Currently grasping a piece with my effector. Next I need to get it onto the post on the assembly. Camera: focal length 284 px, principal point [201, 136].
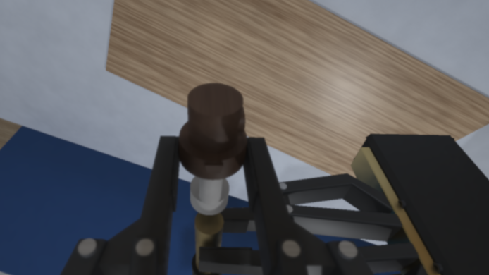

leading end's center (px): [208, 198]
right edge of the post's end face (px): [223, 221]

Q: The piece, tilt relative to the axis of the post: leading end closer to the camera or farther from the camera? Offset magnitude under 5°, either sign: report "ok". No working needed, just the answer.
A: ok
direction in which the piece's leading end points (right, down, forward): [-0.02, 0.72, 0.69]
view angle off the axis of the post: 28.7°

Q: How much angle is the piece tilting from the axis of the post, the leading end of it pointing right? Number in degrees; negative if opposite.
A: -0.9
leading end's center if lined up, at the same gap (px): [209, 213]

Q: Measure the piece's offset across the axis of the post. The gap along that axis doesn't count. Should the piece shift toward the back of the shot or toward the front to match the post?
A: Toward the front
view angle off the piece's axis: 34.0°
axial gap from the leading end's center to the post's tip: 7.2 mm
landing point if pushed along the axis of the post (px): [208, 206]
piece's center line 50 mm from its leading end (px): [214, 120]
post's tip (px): [209, 221]
